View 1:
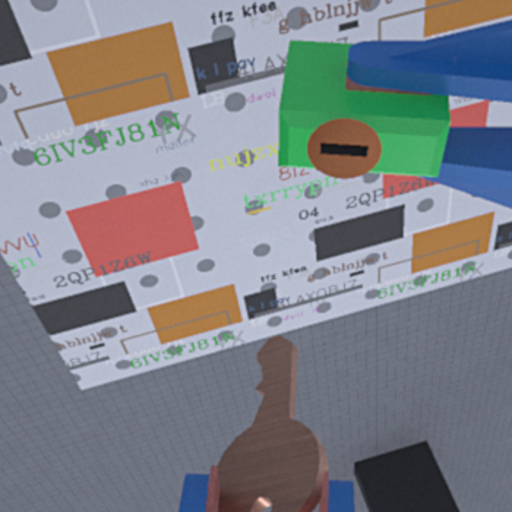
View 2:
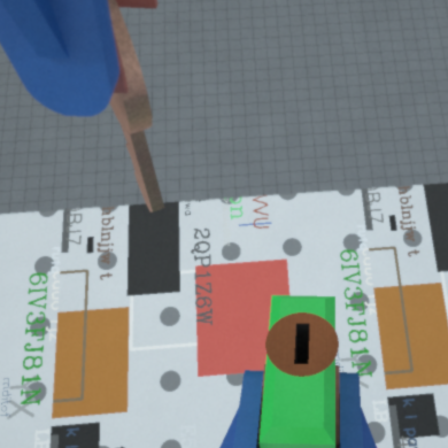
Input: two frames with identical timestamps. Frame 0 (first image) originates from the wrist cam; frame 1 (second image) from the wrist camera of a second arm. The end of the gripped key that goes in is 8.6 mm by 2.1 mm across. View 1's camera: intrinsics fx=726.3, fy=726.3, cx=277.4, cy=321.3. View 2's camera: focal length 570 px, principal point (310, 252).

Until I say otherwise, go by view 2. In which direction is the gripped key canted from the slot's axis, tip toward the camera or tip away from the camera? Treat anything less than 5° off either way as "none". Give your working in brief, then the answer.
If it were straight, the gripped key would be seen about 46° from end-on
It's seen about 43° from end-on
Its rear end leans 46 - 43 = 3° toward the camera, so its tip points away from the camera
So: none

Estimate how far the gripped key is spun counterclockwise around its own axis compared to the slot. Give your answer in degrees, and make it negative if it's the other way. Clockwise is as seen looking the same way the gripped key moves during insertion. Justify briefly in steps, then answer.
Across its tip, its midline runs from (147, 206) to (159, 202)
Matched to the slot, that would run from (147, 204) to (159, 205)
So it's rolled about 30° counterclockwise
So: +30

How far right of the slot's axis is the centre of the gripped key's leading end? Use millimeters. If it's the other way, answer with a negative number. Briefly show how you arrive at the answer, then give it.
Tip at (153, 204), slot at (302, 343)
Gap along the axis ≈ 28.0 mm
Pushed straight in, it lands at (181, 297)
Its miss has a component of 110.9 px left
Scale that way ≈ 4.93 px/mm
Offset = 110.9 / 4.93 = 22.5 mm
So: -22.5

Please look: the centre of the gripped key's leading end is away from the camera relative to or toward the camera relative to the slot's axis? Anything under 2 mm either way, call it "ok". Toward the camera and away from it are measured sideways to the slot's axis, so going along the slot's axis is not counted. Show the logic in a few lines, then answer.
View 2: tip at (153, 204), slot at (302, 343)
View 1: tip at (276, 339), slot at (344, 149)
Let g be the gap along the axis, d the offset away from view 2's camera, and s the offset to the right in view 2
s ≈ -22.5 mm
In view 2 it looks 24.3 mm out along the axis: 0.51 g + 0.85 d + 0.17 s = 24.3
In view 1 it looks -11.1 mm across the axis (right is positive): -0.98 d - 0.22 s = -11.1
Solving: g = 27.9 mm, d = 16.4 mm
So: Away
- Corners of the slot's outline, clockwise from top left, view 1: (320, 142), (368, 145), (367, 157), (319, 153)
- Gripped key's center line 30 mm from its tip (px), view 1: (268, 474)
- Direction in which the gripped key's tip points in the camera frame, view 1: [0.05, -0.77, 0.64]
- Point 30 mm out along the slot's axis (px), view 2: (300, 245)
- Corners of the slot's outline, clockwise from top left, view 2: (296, 323), (309, 323), (308, 364), (294, 364)
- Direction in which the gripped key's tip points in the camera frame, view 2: [-0.03, 0.60, 0.80]
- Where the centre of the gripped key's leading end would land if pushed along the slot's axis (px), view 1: (288, 239)

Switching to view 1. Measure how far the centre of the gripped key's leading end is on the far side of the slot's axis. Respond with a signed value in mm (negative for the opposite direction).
+26.1

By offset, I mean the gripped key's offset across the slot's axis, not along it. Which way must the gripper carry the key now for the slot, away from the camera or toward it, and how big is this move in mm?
Toward the camera, 26.1 mm.
